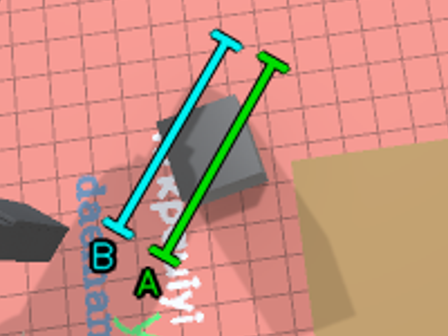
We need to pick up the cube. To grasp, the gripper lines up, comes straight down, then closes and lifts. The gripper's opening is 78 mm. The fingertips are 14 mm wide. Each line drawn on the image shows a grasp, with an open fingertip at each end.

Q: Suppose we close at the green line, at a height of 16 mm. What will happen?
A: It's held firmly, and lifts cleanly.
